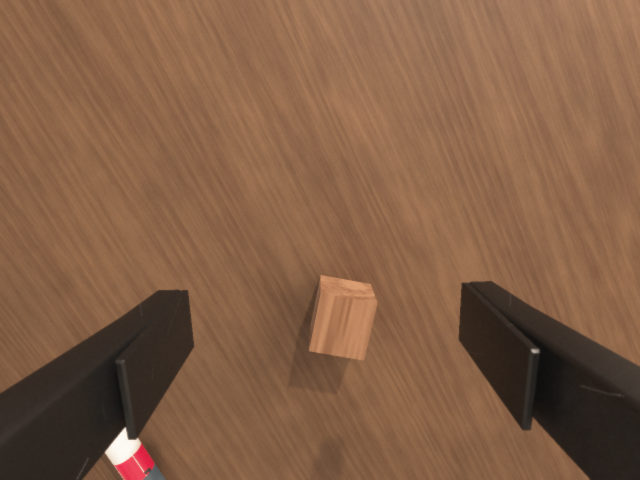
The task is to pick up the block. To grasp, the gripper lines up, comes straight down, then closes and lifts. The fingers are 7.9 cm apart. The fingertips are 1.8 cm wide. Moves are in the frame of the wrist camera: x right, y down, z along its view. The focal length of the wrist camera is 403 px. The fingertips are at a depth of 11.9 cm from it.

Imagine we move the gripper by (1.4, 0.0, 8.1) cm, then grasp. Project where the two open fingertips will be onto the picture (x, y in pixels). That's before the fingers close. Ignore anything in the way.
(271, 286) and (430, 282)

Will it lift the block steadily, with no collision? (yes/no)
yes
